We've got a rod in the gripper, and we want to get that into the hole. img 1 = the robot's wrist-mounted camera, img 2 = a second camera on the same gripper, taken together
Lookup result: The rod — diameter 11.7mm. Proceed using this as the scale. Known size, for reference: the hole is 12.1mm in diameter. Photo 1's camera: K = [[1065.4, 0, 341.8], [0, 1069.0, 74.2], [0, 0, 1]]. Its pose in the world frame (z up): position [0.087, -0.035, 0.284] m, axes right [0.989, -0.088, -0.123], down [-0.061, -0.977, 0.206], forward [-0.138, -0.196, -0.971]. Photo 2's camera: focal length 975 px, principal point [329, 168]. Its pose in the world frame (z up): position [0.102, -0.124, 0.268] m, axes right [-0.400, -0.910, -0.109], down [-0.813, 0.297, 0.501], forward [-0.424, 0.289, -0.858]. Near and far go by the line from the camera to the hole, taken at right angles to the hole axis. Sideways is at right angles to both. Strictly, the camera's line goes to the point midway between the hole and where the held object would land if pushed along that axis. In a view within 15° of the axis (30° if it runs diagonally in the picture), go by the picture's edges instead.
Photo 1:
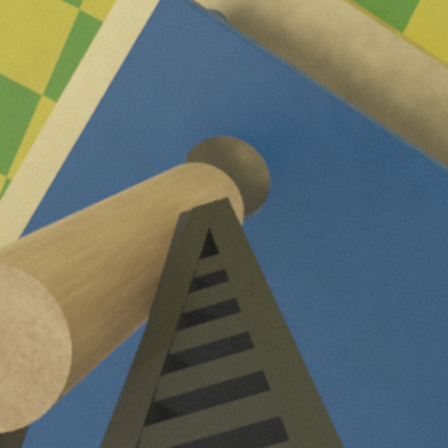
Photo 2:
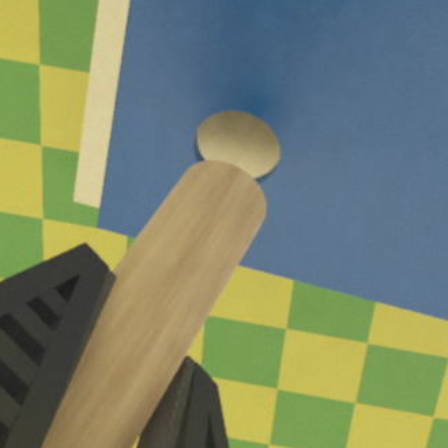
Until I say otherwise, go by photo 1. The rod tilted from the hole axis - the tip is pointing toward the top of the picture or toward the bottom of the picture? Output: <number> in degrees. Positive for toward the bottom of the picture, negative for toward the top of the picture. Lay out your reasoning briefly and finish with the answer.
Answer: Tip at [196, 210]
50 mm back along its center line: [30, 320]
If it were straight, that would be at [26, 429]
The difference has a component of 105.1 px toward the top of the picture
At about 12.33 px/mm, that's 105.1 / 12.33 = 8.5 mm
Its tail end leans asin(8.5 / 50) = 10° that way, so its tip points toward the bottom of the picture
Answer: 10
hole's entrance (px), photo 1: [224, 180]
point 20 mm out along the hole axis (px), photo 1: [184, 234]
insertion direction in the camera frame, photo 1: [0.12, -0.21, 0.97]
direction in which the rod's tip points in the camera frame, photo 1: [0.11, -0.04, 0.99]
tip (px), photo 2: [222, 199]
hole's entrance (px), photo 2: [236, 149]
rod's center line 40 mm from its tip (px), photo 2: [70, 431]
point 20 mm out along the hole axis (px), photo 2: [204, 230]
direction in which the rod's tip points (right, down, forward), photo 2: [0.27, -0.52, 0.81]
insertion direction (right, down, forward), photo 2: [0.11, -0.50, 0.86]
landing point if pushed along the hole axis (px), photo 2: [239, 154]
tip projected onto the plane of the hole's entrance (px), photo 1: [218, 181]
